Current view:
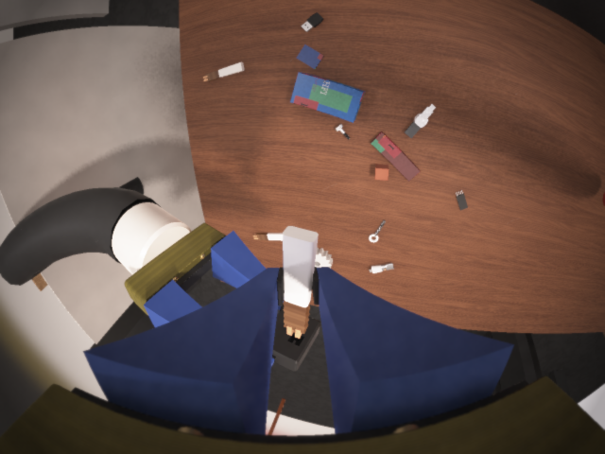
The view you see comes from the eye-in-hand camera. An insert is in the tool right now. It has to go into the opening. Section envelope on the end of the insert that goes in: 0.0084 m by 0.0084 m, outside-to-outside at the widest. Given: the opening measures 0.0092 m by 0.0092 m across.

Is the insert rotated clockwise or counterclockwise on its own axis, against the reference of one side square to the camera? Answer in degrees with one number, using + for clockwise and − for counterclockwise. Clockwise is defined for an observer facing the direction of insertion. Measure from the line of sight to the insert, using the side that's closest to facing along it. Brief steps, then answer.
Across its tip, its midline runs from (289, 329) to (301, 333)
Square to the camera, that would run from (289, 331) to (302, 331)
So it's rolled about 20° clockwise
Answer: 20
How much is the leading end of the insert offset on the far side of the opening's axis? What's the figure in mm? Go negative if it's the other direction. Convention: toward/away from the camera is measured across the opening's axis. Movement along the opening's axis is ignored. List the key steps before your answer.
Tip at (295, 331), opening at (296, 338)
Gap along the axis ≈ 23.3 mm
Pushed straight in, it lands at (293, 348)
Its miss has a component of 9.6 px to the near side
Scale that way ≈ 1.2 px/mm
Offset = 9.6 / 1.2 = 8.0 mm
Answer: -8.0
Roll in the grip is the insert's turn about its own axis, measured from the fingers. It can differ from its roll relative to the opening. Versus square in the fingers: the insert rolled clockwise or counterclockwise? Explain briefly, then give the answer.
Across its tip, its midline runs from (289, 329) to (301, 333)
Square in the fingers, that would run from (289, 331) to (302, 331)
So it's rolled about 22° clockwise
Answer: clockwise
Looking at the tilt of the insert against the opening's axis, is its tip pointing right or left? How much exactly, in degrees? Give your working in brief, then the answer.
Tip at (295, 331)
50 mm back along its center line: (298, 276)
If it were straight, that would be at (301, 277)
The difference has a component of 3.3 px left
At about 2.08 px/mm, that's 3.3 / 2.08 = 1.6 mm
Its rear end leans asin(1.6 / 50) = 2° that way, so its tip points right
Answer: 2 degrees right
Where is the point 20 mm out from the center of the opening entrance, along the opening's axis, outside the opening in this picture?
(297, 324)
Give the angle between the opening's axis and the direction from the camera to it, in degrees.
30
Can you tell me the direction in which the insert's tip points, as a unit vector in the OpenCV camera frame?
[-0.04, 0.83, 0.56]
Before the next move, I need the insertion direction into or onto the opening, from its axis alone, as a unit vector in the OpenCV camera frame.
[-0.07, 0.82, 0.57]
